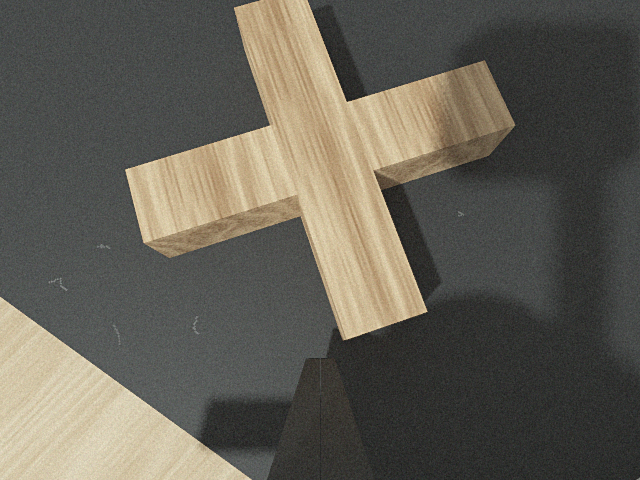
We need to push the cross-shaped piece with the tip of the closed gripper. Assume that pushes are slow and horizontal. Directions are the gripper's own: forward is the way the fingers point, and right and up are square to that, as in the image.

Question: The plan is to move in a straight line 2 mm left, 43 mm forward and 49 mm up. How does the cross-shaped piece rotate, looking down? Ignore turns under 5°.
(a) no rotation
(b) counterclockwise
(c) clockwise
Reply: a
